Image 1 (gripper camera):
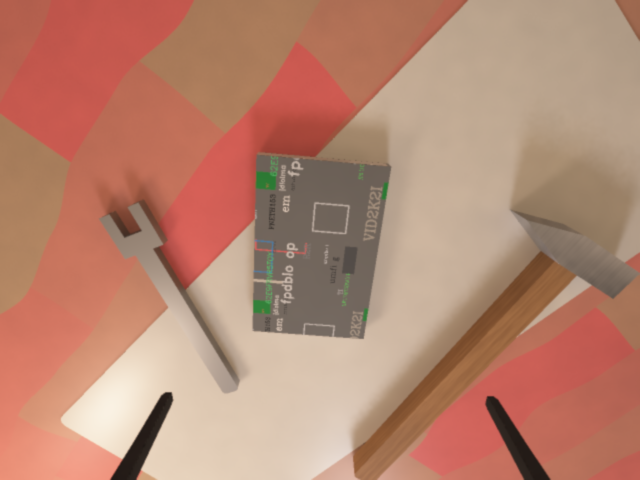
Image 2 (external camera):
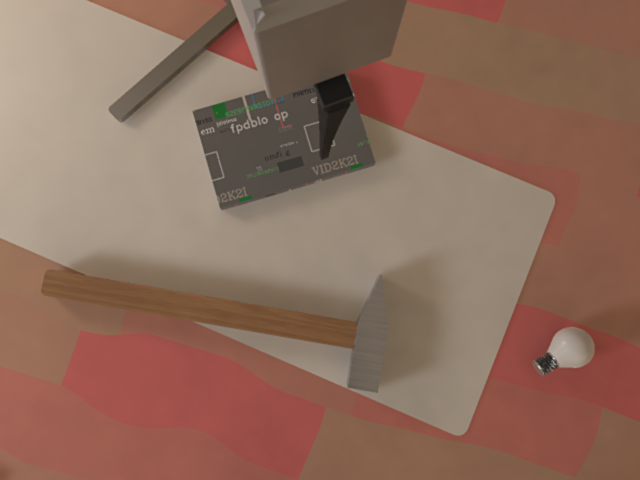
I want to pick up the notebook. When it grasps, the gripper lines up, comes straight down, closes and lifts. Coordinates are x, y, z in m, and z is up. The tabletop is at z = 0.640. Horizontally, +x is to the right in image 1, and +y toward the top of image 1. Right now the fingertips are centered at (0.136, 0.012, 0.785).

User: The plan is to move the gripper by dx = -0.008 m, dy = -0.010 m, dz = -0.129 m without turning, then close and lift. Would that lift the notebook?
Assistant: No

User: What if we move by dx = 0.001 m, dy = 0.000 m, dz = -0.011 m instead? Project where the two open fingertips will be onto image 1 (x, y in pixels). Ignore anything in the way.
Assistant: (186, 372) and (476, 376)

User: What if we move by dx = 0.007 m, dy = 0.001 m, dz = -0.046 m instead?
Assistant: (228, 314) and (459, 317)

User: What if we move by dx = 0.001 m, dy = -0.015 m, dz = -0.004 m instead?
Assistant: (185, 420) and (476, 424)

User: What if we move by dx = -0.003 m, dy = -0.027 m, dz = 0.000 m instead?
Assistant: (175, 455) and (464, 459)
